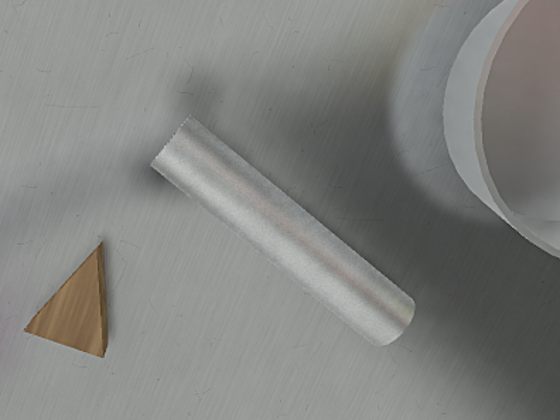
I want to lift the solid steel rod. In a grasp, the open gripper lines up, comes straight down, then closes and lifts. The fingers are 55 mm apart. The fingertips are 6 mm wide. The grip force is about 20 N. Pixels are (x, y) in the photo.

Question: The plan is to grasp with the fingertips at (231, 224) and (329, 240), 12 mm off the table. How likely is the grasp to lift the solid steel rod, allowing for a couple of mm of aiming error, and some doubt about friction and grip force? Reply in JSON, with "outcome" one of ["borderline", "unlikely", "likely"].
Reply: {"outcome": "unlikely"}
